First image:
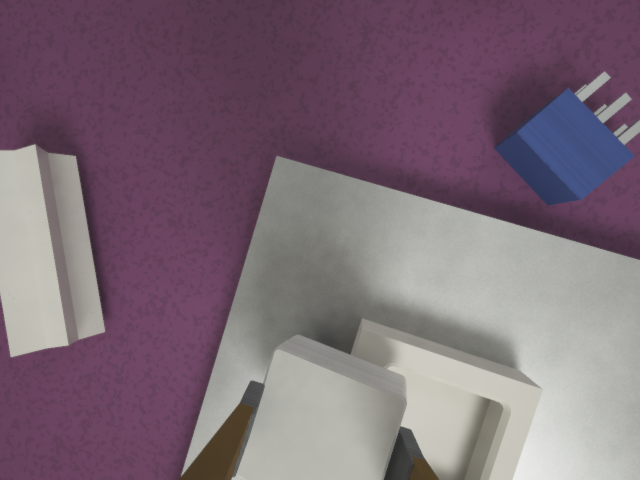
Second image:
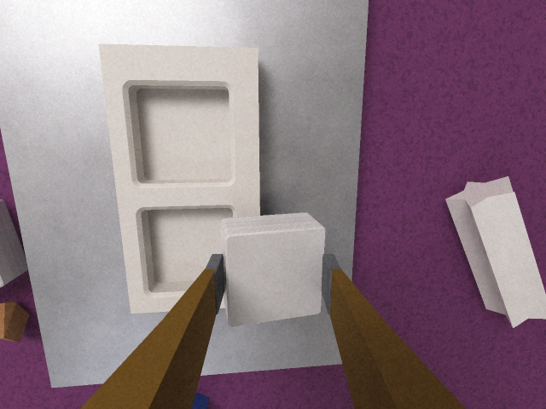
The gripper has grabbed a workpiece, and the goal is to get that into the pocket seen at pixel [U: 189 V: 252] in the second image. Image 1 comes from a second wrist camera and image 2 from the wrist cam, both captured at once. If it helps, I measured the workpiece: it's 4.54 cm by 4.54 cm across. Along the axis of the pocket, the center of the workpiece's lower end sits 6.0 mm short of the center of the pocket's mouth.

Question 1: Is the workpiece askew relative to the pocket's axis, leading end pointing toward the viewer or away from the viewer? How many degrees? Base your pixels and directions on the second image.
Toward, 2 degrees

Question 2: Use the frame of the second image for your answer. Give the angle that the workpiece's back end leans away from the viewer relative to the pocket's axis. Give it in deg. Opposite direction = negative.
+2

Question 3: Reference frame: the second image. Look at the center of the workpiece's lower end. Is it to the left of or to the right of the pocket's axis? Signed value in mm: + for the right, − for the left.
+39

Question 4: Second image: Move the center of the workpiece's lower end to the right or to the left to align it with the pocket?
Left

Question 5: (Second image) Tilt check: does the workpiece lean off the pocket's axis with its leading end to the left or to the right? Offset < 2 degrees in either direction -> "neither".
Left

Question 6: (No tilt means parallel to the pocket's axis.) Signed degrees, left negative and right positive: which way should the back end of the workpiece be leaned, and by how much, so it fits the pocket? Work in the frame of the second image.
-8°
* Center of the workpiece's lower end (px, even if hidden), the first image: (331, 410)
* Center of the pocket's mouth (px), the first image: (428, 442)
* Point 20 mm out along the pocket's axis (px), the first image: (440, 477)
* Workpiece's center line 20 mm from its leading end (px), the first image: (319, 434)
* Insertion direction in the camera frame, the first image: [0.11, -0.01, 0.99]
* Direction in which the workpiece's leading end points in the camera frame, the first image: [0.23, 0.08, 0.97]
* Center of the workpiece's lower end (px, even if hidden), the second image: (265, 256)
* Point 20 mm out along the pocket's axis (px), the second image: (183, 268)
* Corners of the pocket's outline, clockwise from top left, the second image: (139, 211), (232, 208), (235, 290), (148, 294)
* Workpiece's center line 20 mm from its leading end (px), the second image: (275, 274)
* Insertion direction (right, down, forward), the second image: [-0.11, -0.23, 0.97]
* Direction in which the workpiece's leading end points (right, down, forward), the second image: [-0.24, -0.27, 0.93]
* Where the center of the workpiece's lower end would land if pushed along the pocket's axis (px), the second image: (264, 251)
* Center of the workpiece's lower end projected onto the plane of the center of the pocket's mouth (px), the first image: (332, 403)
